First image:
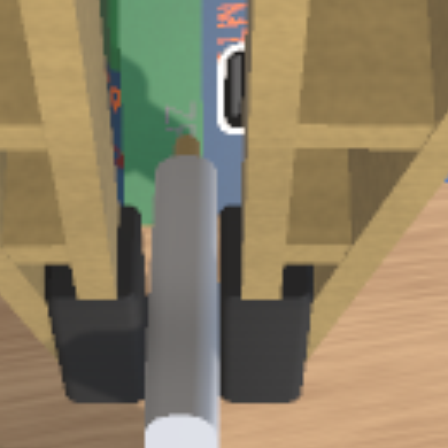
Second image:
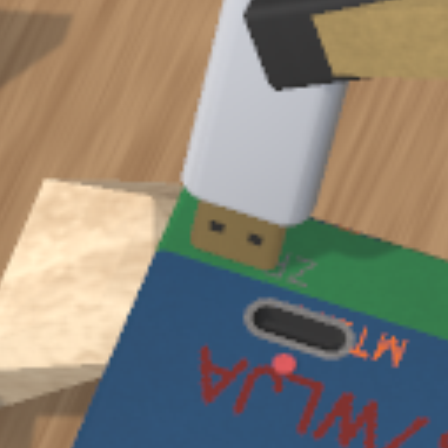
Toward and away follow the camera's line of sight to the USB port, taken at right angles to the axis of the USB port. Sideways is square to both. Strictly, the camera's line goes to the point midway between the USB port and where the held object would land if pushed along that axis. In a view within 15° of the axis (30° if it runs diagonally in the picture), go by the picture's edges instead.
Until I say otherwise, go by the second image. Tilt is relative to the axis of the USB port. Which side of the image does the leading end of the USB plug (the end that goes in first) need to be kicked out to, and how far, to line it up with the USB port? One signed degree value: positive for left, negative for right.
-3°
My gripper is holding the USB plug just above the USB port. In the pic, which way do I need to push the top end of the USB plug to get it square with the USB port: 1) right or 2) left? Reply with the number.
2
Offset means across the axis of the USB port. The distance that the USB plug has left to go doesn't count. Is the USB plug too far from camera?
Yes
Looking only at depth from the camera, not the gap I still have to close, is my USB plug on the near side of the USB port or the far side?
It's on the far side.
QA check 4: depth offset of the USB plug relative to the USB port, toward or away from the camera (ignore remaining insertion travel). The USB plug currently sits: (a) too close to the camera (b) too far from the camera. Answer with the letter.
b
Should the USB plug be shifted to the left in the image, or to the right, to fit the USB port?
It should be shifted to the right.
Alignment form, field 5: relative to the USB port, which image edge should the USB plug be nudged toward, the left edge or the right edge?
Right edge
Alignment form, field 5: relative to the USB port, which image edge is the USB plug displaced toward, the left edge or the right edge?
Left edge
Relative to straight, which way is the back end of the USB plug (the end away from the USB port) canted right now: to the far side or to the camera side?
Far side
